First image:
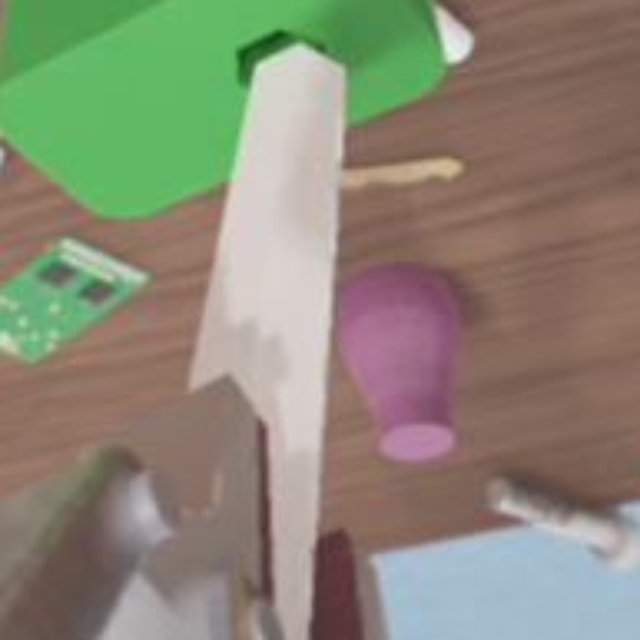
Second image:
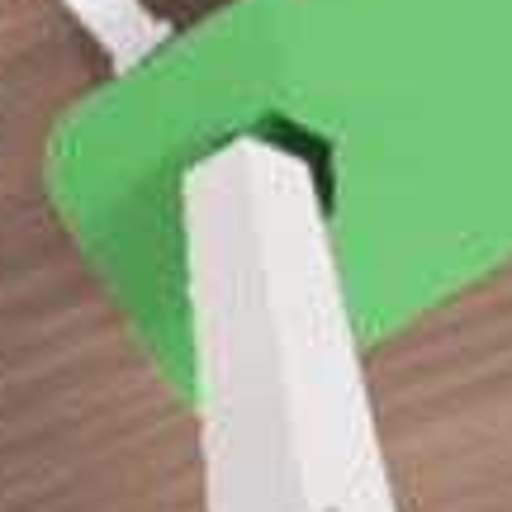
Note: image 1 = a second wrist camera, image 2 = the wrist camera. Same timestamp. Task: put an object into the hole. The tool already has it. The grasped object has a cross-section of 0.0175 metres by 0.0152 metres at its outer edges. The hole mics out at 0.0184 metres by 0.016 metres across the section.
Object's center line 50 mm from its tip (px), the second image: (284, 435)

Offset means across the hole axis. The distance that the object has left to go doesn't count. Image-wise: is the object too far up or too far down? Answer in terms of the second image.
Too far down

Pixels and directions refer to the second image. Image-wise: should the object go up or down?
Up

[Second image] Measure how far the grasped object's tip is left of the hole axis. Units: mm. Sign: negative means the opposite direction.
2.9

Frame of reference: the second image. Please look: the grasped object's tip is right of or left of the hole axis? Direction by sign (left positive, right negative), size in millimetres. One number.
2.9
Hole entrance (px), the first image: (280, 64)
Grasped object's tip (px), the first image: (300, 87)
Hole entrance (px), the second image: (274, 179)

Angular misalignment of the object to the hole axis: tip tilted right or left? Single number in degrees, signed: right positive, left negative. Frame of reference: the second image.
-10
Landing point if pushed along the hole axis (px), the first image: (296, 57)

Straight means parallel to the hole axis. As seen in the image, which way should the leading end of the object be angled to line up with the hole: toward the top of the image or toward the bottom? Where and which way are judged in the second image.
bottom
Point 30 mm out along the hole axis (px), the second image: (251, 224)
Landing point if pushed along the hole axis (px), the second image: (252, 192)
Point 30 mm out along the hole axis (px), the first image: (295, 200)
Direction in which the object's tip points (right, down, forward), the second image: [-0.11, -0.24, 0.96]
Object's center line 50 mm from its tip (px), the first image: (273, 282)
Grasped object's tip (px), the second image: (246, 202)

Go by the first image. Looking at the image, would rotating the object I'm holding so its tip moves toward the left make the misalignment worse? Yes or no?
No

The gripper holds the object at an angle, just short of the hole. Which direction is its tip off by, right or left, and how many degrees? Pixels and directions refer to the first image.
Right, 8 degrees
